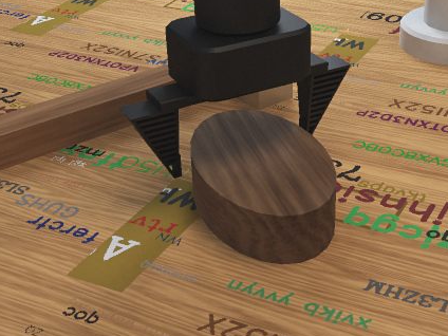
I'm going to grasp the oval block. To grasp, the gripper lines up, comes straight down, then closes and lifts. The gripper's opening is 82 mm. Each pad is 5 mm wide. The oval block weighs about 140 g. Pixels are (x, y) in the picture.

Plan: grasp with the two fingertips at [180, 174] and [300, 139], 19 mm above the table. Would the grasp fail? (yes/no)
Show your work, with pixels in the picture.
Way in: clear.
The fingers overlap it by 11 mm from their tips.
Width at the pads: 72 mm
Once gripped, the pads press on it about 10° from head-on.
Weight: about 140 g
Center of mass: [261, 179], 24 mm horizontally from the middle of where it's gripped
The pads can hold that.
Answer: no
